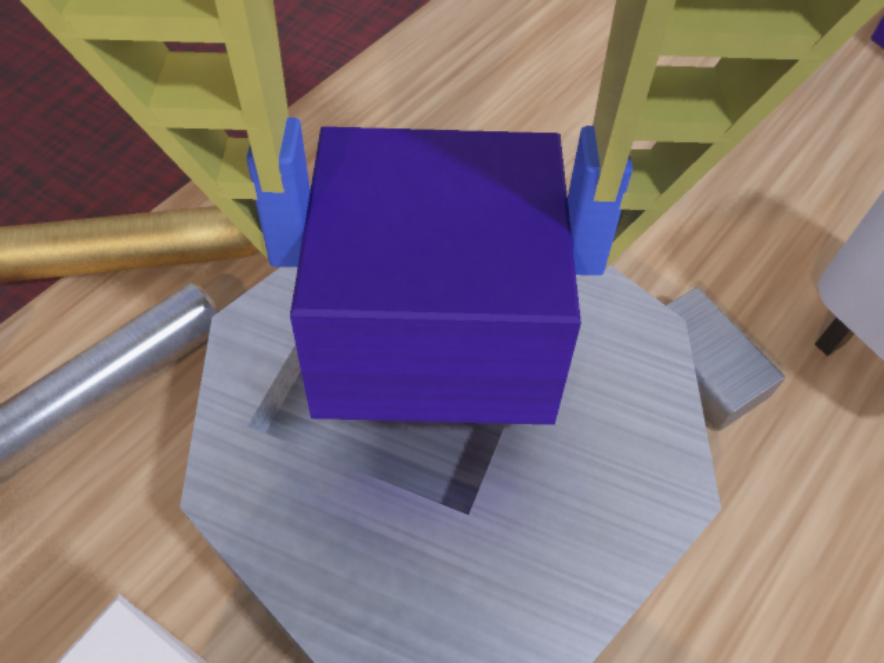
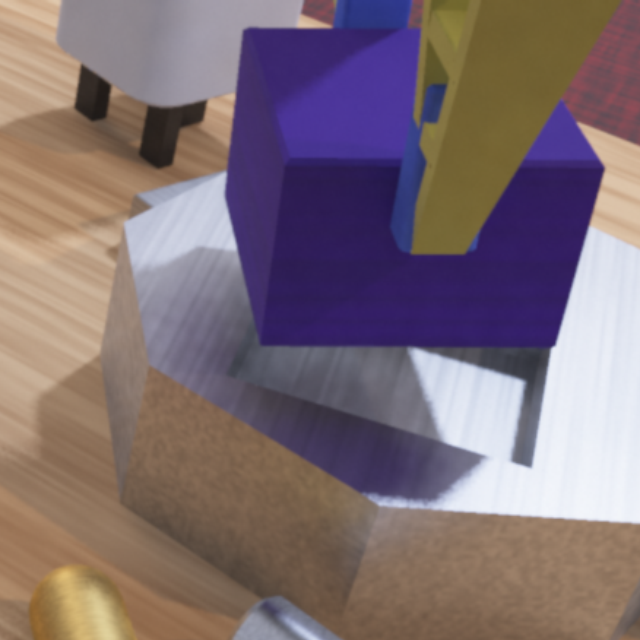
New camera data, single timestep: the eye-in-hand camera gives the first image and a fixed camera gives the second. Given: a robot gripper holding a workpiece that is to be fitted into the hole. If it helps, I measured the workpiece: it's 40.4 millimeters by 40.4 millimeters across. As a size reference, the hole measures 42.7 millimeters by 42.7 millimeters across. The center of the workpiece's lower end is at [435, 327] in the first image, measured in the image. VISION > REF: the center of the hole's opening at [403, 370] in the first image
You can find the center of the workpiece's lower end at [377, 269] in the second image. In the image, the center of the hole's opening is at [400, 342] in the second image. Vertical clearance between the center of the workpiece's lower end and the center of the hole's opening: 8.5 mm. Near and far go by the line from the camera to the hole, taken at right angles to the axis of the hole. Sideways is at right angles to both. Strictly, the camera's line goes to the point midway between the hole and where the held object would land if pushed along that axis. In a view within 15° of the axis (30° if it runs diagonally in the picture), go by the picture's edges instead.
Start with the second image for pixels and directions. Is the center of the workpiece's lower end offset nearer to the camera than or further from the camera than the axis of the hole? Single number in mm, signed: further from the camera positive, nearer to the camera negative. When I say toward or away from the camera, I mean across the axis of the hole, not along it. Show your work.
The second image: bottom at [377, 269], hole at [400, 342]
The first image: bottom at [435, 327], hole at [403, 370]
Let g be the gap along the axis, d the offset away from the second image's camera, and s the offset to the right in the second image
s ≈ -6.2 mm
In the second image it looks 9.1 mm out along the axis: 0.85 g + 0.53 d + 0.01 s = 9.1
In the first image it looks 6.0 mm across the axis (right is positive): 0.9 d - 0.43 s = 6.0
Solving: g = 8.5 mm, d = 3.7 mm
Answer: +3.7

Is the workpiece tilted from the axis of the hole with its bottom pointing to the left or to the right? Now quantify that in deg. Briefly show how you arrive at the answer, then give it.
Bottom at [377, 269]
20 mm back along its center line: [400, 148]
If it were straight, that would be at [414, 149]
The difference has a component of 13.5 px to the left
At about 7.35 px/mm, that's 13.5 / 7.35 = 1.8 mm
Its top leans asin(1.8 / 20) = 5° that way, so its bottom points to the right
Answer: right, 5 deg

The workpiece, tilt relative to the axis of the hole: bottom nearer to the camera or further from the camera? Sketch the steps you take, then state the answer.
If it were straight, the workpiece would be seen about 60° from end-on
It's seen about 59° from end-on
Its top leans 60 - 59 = 1° nearer to the camera, so its bottom points further from the camera
Answer: further

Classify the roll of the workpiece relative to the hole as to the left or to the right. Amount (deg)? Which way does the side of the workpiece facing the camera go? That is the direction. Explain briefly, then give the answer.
Across its bottom, its midline runs from [245, 269] to [510, 270]
Matched to the hole, that would run from [247, 243] to [514, 297]
So it's rolled about 21° to the right
Answer: right, 21 deg

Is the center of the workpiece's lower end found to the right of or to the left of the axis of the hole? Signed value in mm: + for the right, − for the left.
-6.2

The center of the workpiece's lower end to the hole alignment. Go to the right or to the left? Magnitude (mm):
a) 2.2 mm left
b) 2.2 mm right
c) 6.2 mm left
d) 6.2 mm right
d

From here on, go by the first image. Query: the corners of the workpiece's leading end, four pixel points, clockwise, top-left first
[337, 245], [537, 250], [549, 423], [316, 417]

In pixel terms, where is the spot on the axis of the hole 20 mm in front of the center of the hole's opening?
[401, 313]

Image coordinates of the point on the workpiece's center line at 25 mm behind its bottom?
[438, 230]

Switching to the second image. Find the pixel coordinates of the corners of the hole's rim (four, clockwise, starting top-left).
[290, 236], [557, 312], [532, 469], [225, 375]

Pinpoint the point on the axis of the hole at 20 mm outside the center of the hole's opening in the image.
[438, 225]

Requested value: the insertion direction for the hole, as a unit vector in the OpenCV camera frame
[-0.11, 0.79, 0.60]

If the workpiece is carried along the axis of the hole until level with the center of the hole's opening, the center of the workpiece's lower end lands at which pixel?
[363, 317]

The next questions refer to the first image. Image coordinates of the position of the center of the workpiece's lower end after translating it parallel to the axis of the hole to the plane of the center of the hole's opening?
[434, 350]

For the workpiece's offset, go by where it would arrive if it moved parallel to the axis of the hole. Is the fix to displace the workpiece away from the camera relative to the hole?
No

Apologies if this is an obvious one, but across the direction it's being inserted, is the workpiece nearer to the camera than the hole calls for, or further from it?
further
